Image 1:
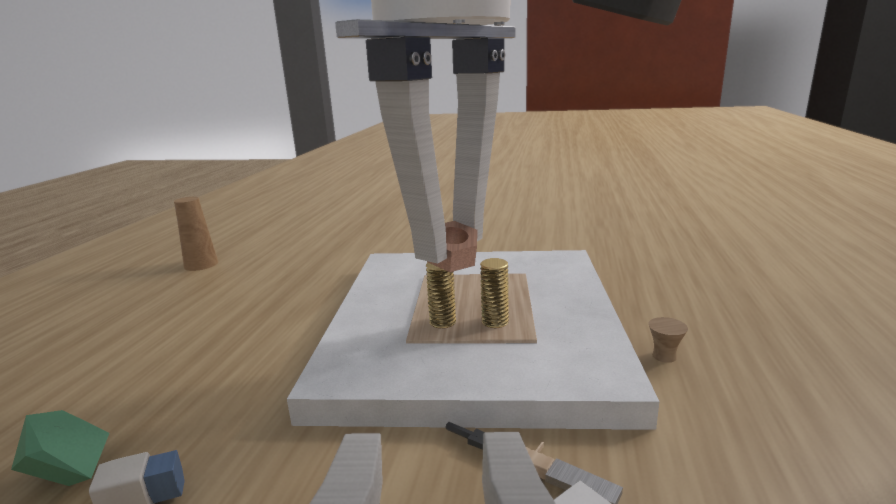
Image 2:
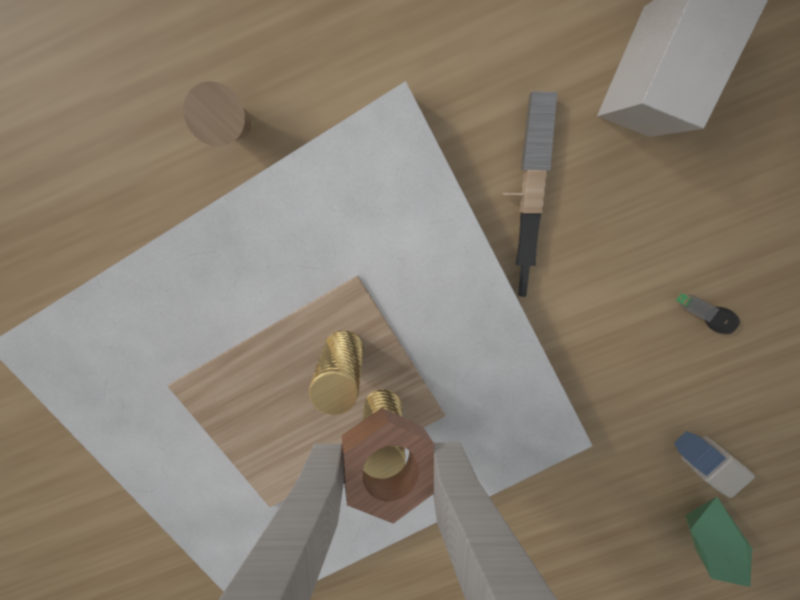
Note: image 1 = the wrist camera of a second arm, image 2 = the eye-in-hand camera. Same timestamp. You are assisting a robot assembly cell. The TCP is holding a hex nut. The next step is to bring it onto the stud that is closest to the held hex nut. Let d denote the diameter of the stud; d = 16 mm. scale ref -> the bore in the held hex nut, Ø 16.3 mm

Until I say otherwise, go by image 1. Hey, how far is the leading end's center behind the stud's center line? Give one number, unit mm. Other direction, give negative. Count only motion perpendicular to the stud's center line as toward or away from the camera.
-5

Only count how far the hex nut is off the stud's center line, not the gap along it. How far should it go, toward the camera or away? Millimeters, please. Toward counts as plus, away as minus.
-5 mm

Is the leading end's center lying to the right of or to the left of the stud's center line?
Right

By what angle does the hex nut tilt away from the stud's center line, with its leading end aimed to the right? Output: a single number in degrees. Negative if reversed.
-5

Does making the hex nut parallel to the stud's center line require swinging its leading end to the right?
Yes

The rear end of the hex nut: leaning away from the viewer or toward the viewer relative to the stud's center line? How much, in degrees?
Toward, 15°

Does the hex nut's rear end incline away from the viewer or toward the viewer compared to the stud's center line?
Toward
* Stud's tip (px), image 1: [439, 263]
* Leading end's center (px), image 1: [451, 256]
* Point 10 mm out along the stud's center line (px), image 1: [438, 246]
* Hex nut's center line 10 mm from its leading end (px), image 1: [452, 241]
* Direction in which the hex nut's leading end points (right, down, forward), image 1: [-0.06, 0.81, 0.58]
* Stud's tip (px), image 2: [382, 463]
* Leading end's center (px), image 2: [383, 453]
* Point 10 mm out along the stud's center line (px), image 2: [382, 484]
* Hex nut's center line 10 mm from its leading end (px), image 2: [388, 467]
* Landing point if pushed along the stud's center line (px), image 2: [383, 441]
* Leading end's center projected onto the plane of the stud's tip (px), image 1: [451, 266]

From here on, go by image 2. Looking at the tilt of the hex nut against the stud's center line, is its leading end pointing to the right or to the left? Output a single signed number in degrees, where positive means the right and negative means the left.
-9

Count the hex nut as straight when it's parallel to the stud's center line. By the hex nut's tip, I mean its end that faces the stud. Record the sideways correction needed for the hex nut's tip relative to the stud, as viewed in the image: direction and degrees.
Right, 9°
